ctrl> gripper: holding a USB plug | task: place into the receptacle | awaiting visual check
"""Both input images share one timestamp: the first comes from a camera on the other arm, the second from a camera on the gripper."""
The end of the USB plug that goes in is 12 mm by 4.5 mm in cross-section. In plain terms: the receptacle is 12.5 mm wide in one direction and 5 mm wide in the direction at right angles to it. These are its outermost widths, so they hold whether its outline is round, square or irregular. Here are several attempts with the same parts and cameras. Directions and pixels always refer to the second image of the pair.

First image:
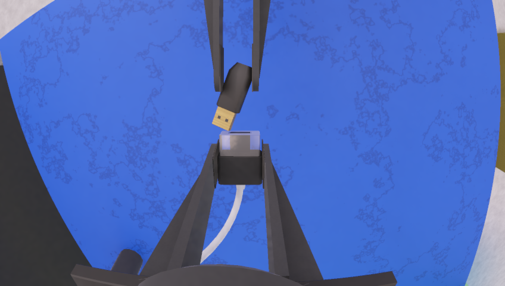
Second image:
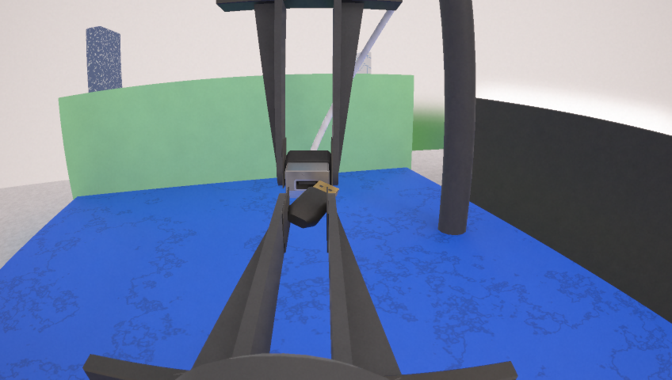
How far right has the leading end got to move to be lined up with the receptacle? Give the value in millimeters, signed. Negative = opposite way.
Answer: -12

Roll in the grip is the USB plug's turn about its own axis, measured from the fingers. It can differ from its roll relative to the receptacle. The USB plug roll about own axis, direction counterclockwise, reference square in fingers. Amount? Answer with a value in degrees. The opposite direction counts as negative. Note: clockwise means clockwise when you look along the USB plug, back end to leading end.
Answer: -16

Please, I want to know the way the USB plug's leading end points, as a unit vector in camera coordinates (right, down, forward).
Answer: [0.33, -0.37, 0.87]

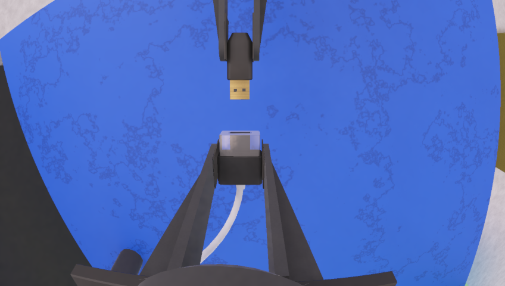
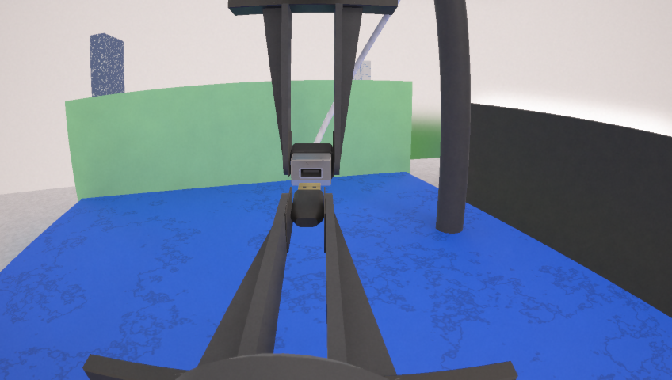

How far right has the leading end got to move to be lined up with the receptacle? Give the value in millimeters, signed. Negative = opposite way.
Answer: 0

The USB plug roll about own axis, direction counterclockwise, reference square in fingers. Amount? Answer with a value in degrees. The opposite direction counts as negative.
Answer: 0

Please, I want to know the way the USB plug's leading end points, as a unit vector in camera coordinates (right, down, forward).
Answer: [-0.03, -0.40, 0.92]
